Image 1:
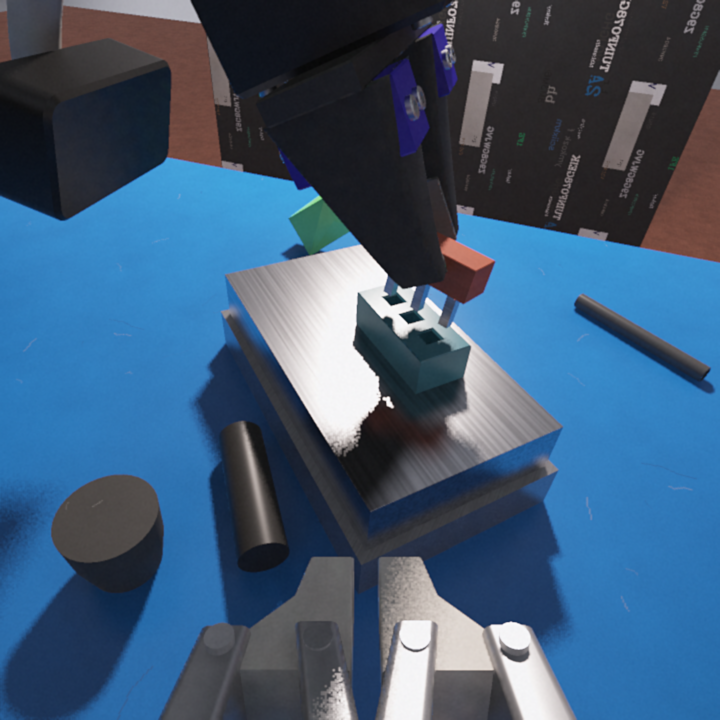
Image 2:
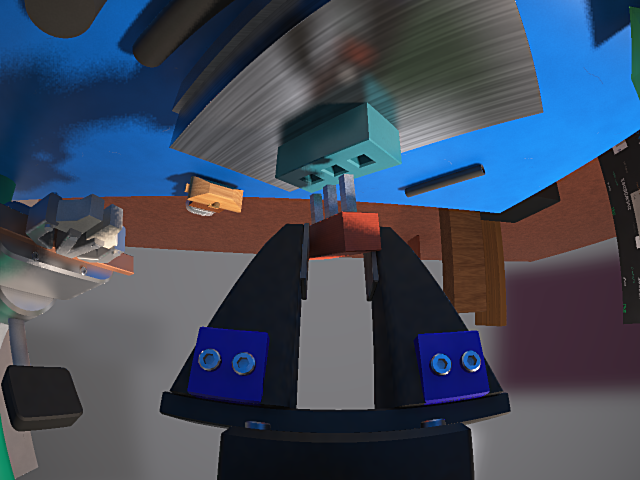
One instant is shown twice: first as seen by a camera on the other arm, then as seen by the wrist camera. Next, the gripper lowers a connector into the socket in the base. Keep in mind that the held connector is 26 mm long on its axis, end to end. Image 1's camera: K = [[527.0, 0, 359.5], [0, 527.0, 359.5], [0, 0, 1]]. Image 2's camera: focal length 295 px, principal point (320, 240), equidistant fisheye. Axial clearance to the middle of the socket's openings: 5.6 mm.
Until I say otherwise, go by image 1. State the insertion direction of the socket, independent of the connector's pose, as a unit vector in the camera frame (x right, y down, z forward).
[-0.05, 0.75, 0.66]
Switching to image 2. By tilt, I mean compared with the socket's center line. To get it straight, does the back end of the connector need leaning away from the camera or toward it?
Toward the camera
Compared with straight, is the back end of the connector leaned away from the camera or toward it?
Away from the camera
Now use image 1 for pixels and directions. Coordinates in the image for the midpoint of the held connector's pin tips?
(416, 307)
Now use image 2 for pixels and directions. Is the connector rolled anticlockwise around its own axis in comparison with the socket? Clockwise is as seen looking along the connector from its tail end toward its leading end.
Yes
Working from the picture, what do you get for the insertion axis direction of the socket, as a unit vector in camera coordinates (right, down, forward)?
[0.03, -0.97, 0.23]
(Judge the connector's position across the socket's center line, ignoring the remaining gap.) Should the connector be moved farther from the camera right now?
No
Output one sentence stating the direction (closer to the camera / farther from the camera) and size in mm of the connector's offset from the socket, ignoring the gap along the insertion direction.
The connector is 1.5 mm farther from the camera.
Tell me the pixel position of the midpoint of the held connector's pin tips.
(329, 186)
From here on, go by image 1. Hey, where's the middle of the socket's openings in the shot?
(411, 316)
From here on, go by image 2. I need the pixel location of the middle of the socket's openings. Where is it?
(334, 170)
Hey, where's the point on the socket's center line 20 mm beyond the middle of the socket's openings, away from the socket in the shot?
(334, 222)
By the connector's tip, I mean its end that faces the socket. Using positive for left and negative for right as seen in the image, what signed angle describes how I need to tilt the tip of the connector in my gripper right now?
-6°
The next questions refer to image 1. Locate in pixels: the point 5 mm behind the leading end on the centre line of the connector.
(420, 295)
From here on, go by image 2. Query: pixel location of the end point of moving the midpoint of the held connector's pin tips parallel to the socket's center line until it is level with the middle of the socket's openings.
(329, 172)
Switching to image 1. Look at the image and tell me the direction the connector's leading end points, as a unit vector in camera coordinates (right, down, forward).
[-0.20, 0.78, 0.59]
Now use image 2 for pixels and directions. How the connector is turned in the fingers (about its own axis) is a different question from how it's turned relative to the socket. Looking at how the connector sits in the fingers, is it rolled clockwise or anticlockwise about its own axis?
Clockwise
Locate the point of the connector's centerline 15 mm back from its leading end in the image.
(332, 226)
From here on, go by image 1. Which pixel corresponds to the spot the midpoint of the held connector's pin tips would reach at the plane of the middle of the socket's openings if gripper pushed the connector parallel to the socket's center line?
(414, 320)
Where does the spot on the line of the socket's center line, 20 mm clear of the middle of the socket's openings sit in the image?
(418, 268)
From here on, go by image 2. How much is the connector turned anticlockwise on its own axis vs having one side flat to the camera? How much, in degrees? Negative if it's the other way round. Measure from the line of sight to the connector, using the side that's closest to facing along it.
-29
